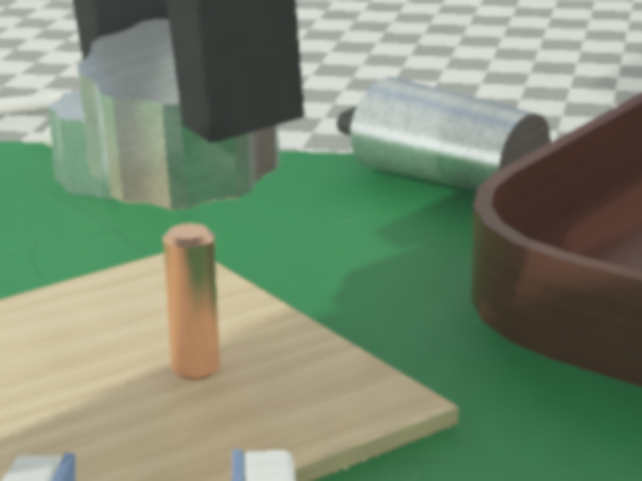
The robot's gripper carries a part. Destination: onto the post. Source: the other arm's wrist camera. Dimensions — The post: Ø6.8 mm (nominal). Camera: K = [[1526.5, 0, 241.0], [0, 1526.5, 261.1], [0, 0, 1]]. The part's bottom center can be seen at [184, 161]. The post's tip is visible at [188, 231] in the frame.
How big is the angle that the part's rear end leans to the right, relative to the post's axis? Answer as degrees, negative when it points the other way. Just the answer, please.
-1
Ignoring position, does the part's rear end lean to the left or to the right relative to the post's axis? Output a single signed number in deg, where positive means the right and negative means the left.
-1
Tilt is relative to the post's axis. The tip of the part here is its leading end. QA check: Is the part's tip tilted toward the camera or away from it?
The tip is tilted 9° away from the camera.
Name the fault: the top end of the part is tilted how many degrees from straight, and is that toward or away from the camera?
9 degrees toward the camera
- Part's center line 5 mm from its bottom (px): [182, 126]
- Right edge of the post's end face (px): [207, 230]
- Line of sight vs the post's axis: 67°
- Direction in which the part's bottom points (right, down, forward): [0.05, 0.83, 0.55]
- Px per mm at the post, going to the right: 7.6
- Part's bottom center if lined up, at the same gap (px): [184, 160]
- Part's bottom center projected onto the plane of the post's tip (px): [188, 231]
